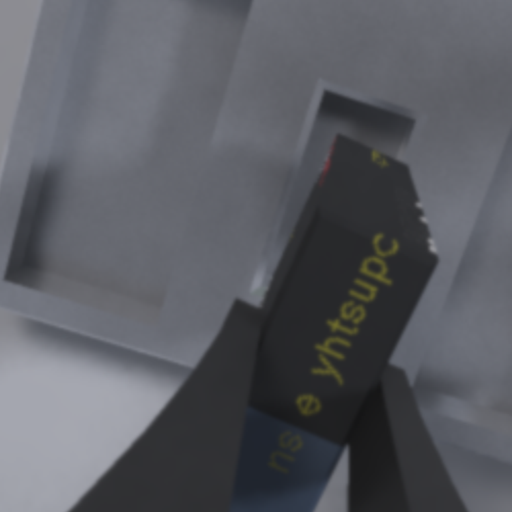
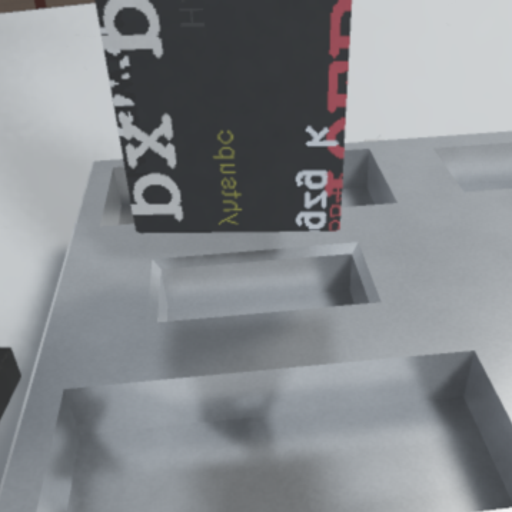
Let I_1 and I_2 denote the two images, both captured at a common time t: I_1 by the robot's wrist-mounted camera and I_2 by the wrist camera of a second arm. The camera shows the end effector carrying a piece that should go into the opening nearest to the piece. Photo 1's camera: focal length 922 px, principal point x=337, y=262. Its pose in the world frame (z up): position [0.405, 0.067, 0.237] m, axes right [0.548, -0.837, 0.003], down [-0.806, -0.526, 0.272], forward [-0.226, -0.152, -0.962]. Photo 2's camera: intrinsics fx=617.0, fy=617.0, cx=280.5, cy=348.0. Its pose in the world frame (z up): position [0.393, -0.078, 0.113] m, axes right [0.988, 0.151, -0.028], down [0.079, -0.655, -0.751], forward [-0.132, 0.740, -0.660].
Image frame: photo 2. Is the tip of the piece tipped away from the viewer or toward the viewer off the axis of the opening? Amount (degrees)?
toward, 2°
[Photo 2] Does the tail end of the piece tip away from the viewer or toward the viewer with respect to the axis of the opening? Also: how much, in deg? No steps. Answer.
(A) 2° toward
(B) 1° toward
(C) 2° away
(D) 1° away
C
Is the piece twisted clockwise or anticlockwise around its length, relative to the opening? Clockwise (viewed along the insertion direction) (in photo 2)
clockwise
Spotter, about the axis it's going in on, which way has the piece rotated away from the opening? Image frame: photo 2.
Clockwise
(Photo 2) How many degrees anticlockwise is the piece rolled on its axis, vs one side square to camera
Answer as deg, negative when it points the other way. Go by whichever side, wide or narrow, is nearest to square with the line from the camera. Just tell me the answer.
-5
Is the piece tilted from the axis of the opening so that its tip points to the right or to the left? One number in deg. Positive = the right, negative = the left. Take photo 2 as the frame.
-1
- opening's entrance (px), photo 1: x=336, y=206
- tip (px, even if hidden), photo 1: x=330, y=239
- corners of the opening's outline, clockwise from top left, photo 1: x=324, y=89, x=417, y=120, x=348, y=315, x=259, y=288
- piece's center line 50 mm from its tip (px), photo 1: x=319, y=306
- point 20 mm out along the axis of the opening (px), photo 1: x=336, y=227
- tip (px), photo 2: x=240, y=216
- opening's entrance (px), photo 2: x=260, y=279
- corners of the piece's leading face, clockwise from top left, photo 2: x=152, y=203, x=331, y=201, x=335, y=231, x=141, y=233
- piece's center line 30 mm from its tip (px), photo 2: x=231, y=73
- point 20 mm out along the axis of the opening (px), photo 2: x=255, y=204
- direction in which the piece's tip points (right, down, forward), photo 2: [0.01, 0.78, 0.63]
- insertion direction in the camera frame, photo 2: [0.03, 0.75, 0.66]
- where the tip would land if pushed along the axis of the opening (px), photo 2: x=245, y=280
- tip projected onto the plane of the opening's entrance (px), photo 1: x=330, y=221
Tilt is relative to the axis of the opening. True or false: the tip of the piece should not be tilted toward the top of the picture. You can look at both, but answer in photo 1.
False
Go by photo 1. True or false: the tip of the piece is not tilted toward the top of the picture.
True
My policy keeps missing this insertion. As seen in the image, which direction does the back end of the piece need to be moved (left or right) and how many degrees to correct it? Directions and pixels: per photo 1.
Right, 2 degrees
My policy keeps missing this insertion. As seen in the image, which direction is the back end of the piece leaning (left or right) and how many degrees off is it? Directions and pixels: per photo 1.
Left, 2 degrees
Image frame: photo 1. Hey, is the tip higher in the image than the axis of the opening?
no
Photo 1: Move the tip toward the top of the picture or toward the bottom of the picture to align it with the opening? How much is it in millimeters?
up, 3.4 mm
